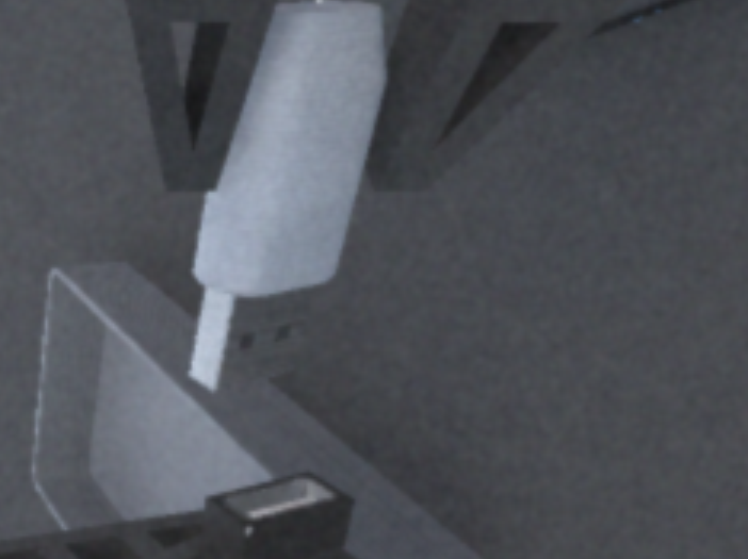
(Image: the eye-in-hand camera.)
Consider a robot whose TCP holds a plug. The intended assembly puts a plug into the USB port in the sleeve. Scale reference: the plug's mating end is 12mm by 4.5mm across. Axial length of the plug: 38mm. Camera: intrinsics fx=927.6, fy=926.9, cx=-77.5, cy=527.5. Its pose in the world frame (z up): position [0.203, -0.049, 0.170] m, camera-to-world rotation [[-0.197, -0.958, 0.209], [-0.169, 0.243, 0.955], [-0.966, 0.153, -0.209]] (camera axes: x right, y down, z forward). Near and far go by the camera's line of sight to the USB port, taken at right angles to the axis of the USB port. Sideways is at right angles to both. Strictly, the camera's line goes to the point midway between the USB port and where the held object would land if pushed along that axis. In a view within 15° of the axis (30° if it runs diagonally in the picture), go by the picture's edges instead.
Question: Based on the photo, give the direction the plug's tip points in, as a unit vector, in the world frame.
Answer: [-0.65, 0.76, 0.00]
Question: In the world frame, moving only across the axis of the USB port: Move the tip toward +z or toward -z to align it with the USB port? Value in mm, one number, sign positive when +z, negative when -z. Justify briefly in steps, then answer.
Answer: Move to the right ≈ 6.4 mm, along [-0.39, -0.44, -0.81]
Move further from the camera ≈ -0.3 mm, along [0.57, 0.58, -0.58]
z: 6.4 × -0.81 + -0.3 × -0.58 = -5.0 mm
Answer: -5.0
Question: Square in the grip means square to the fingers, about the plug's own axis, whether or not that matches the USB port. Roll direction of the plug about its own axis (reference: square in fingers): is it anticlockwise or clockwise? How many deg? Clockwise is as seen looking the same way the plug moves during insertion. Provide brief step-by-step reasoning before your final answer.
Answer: Across its tip, its midline runs from x=229, y=366 to x=254, y=382
Square in the fingers, that would run from x=237, y=365 to x=246, y=383
So it's rolled about 27° anticlockwise
Answer: 27 deg anticlockwise
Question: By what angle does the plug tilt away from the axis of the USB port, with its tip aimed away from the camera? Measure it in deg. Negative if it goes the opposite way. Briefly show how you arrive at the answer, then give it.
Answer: If it were straight, the plug would be seen about 69° from end-on
It's seen about 65° from end-on
Its tail end leans 69 - 65 = 4° nearer to the camera, so its tip points further from the camera
Answer: 4
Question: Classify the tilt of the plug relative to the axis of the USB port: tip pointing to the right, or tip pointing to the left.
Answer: left
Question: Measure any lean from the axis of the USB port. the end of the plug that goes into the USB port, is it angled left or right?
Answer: left
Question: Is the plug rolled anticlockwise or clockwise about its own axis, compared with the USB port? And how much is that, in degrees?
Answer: 4 deg anticlockwise
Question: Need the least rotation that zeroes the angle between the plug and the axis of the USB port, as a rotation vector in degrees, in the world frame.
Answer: [-1, -1, 5]
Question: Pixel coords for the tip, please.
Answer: x=241, y=374
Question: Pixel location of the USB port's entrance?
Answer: x=279, y=498
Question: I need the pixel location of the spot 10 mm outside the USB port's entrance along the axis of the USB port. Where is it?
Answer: x=291, y=424
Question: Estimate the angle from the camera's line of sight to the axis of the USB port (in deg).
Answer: 62
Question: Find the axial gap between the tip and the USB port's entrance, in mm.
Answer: 15.6
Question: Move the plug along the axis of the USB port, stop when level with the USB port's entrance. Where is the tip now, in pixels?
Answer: x=226, y=490
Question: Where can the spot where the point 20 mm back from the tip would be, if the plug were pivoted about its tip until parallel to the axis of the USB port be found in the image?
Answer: x=265, y=198
